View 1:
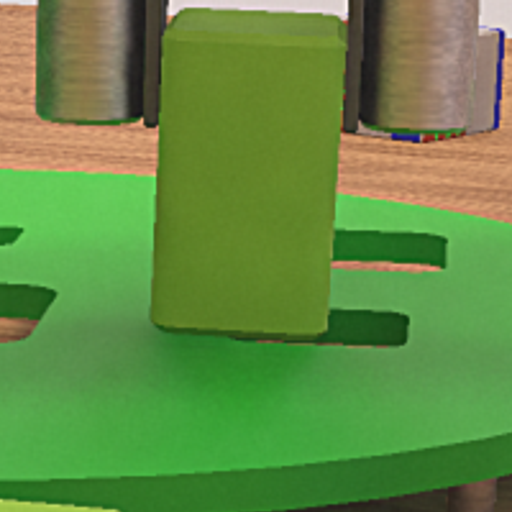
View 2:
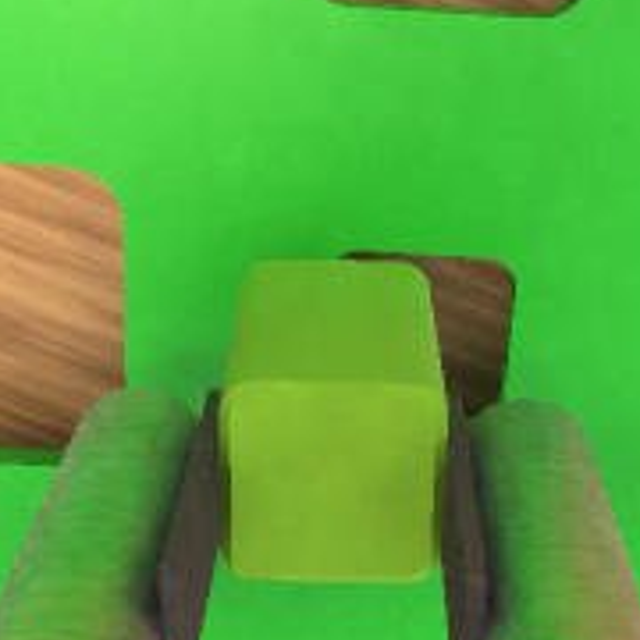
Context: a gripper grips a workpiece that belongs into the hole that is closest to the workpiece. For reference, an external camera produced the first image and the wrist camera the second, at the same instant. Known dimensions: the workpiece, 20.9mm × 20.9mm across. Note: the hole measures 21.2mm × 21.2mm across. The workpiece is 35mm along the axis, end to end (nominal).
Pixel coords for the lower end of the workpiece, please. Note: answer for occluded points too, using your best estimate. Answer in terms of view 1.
[240, 318]
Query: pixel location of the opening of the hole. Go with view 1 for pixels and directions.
[319, 326]
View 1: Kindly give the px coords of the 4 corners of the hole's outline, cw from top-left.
[237, 304], [410, 311], [406, 348], [224, 340]
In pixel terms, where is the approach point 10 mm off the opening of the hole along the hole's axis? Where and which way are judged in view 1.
[323, 243]
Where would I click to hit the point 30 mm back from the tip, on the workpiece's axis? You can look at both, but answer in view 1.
[254, 67]
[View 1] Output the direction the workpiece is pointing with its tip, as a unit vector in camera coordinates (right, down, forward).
[-0.03, 0.94, 0.34]
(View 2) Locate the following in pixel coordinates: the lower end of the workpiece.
[333, 344]
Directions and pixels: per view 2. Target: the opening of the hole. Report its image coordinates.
[416, 344]
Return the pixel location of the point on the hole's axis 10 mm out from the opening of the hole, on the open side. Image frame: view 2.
[419, 376]
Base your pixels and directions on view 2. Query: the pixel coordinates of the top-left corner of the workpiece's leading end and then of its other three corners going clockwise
[250, 264], [419, 267], [412, 420], [252, 417]
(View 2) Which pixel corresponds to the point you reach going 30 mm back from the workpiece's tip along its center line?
[332, 464]
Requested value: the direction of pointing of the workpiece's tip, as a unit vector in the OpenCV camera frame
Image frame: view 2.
[-0.02, -0.46, 0.89]
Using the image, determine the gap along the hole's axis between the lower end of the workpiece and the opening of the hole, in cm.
0.06 cm
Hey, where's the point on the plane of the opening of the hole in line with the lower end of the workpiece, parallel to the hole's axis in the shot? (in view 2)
[334, 342]
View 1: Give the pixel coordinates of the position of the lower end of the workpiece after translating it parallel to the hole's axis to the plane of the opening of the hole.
[240, 323]
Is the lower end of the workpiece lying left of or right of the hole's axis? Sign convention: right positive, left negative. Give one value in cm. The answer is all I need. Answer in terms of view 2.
-0.95
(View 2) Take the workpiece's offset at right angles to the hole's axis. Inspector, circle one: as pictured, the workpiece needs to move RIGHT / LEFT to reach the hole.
Right
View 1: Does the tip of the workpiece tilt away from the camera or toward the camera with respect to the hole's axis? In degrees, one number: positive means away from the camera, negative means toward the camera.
+2
